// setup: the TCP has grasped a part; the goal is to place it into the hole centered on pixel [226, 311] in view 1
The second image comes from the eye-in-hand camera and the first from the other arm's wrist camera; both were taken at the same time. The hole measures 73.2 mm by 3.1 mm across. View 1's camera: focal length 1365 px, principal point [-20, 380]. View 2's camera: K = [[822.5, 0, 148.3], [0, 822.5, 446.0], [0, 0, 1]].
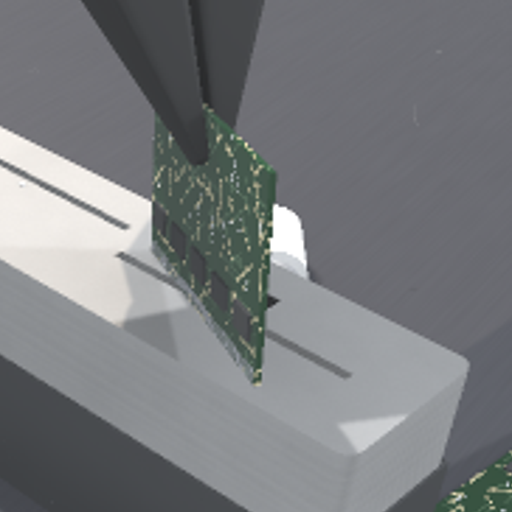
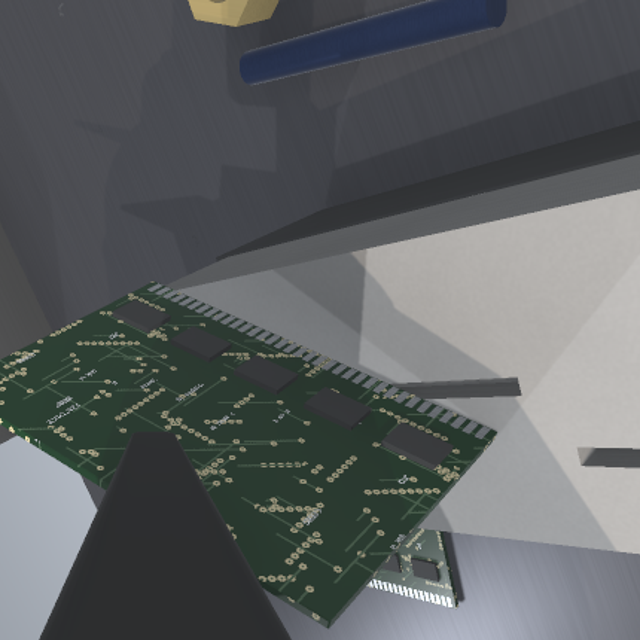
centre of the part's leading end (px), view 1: [201, 312]
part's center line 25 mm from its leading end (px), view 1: [205, 220]
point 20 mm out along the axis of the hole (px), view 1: [237, 244]
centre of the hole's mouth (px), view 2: [333, 394]
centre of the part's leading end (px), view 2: [305, 350]
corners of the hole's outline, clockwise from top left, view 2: [205, 393], [517, 377], [521, 396], [209, 406]
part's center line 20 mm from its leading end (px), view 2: [241, 396]
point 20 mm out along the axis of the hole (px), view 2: [263, 440]
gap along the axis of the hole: 4.2 mm
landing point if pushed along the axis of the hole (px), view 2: [320, 342]
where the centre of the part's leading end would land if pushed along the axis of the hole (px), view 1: [198, 326]
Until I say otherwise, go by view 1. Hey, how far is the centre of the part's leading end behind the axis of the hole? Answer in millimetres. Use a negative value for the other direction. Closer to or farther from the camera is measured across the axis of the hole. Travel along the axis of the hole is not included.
-8.3
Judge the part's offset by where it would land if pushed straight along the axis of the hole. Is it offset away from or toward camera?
Toward
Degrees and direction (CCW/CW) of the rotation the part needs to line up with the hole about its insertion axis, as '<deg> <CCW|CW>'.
31 CCW
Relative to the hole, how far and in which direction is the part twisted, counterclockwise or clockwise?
It's twisted 31° clockwise.
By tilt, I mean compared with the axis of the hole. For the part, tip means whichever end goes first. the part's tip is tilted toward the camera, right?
yes
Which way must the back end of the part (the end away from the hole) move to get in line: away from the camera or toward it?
Toward it
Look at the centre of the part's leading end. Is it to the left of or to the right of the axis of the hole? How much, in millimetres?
6.2 mm left
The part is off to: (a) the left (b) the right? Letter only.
a
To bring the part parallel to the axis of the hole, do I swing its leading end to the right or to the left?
left
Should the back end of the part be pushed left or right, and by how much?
Right, 5°
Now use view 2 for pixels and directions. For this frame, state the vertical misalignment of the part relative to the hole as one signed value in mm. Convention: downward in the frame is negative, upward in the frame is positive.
+9.5 mm
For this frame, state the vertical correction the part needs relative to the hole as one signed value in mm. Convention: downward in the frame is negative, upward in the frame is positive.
-9.5 mm
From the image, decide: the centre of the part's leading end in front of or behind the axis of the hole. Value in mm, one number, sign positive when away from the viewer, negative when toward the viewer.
-4.2
